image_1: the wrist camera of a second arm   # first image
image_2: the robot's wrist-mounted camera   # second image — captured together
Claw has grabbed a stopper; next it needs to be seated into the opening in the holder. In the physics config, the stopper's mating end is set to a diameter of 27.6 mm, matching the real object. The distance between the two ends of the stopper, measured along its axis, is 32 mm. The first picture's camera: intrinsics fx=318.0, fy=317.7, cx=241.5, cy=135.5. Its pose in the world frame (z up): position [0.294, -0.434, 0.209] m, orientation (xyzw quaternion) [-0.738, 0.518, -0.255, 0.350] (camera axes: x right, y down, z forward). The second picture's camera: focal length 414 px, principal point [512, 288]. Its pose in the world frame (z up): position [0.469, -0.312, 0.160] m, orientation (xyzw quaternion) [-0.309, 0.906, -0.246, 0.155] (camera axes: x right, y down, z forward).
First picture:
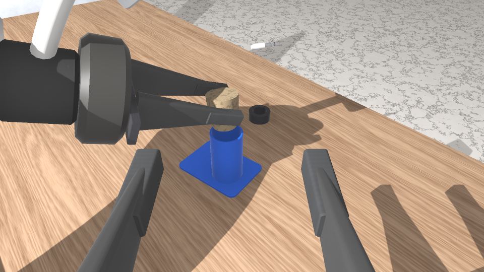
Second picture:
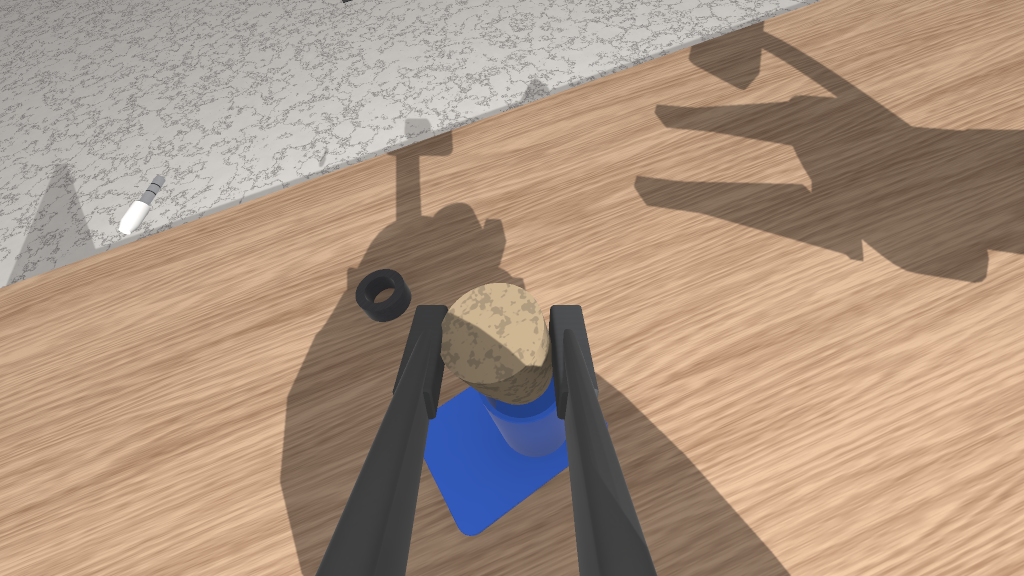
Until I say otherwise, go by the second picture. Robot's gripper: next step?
Swing the stopper's rear end 8 deg right, pivoting on its lower end. Move the stopper 1.2 mm to the far side. Then slide it straight in.
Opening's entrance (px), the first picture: [226, 131]
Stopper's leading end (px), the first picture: [224, 125]
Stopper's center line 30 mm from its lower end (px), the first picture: [222, 95]
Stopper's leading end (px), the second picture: [519, 371]
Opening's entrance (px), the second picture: [522, 376]
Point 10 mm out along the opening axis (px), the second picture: [518, 365]
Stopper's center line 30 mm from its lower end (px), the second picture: [491, 332]
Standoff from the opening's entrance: 7.9 mm
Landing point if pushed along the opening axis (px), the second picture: [522, 379]
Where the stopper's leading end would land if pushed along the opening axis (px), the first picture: [225, 132]
